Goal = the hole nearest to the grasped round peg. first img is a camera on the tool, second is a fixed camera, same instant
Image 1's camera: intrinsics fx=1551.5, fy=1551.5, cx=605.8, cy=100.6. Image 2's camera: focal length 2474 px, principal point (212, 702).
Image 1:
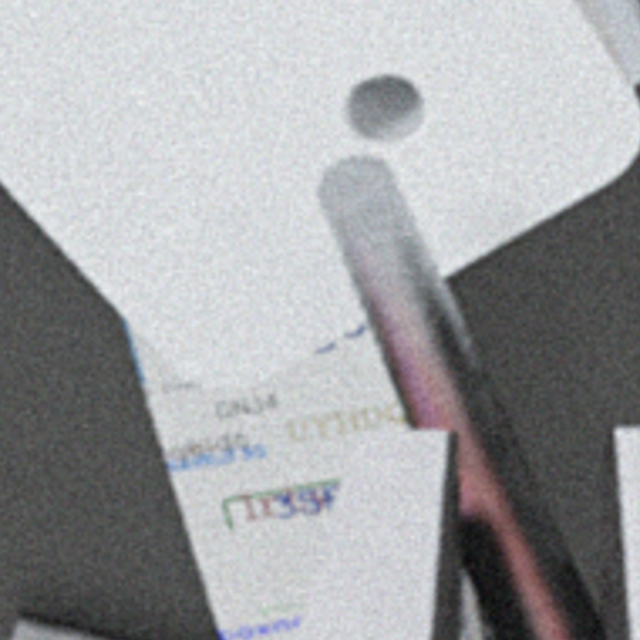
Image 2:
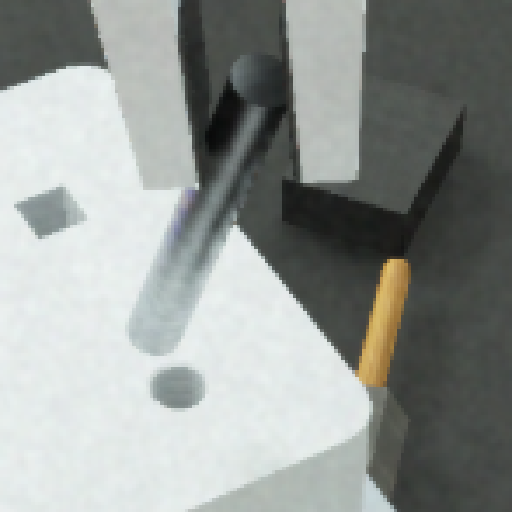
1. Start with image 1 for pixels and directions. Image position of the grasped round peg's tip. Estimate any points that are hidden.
(355, 186)
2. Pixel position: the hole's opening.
(387, 111)
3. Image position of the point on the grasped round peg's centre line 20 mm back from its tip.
(441, 385)
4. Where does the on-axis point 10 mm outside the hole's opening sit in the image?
(388, 174)
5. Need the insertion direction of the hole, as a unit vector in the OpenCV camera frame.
[-0.14, -0.43, 0.89]
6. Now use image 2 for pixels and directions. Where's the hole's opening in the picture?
(179, 385)
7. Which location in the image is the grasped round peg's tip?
(153, 331)
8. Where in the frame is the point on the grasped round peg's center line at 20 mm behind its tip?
(202, 219)
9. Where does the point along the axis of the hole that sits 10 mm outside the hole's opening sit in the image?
(177, 318)
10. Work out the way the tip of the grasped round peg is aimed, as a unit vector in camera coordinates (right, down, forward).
[-0.24, 0.38, 0.89]
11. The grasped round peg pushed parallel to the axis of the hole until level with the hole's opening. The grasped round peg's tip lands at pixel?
(155, 393)
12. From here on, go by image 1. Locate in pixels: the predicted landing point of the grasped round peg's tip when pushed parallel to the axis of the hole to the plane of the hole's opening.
(356, 127)
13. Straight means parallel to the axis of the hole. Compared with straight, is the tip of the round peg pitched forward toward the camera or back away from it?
The tip is pitched forward toward the camera.
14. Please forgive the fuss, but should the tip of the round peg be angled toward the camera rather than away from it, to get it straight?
No
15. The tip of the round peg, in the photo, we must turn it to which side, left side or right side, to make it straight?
right
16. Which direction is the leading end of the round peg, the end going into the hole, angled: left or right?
left
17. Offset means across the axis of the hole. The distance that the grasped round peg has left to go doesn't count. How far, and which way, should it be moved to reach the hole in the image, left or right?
2 mm right
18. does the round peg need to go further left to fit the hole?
no
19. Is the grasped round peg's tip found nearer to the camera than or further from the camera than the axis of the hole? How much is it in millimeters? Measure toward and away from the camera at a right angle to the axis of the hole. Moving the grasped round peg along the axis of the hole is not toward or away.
further, 1 mm
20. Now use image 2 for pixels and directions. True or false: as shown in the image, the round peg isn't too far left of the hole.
False
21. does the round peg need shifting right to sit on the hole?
yes
